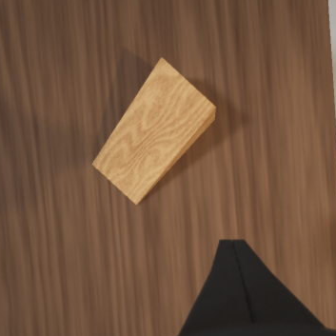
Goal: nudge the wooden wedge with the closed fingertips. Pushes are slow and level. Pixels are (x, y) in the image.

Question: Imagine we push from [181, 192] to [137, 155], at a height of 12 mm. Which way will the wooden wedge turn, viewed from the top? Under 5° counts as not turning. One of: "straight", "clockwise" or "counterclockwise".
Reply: clockwise
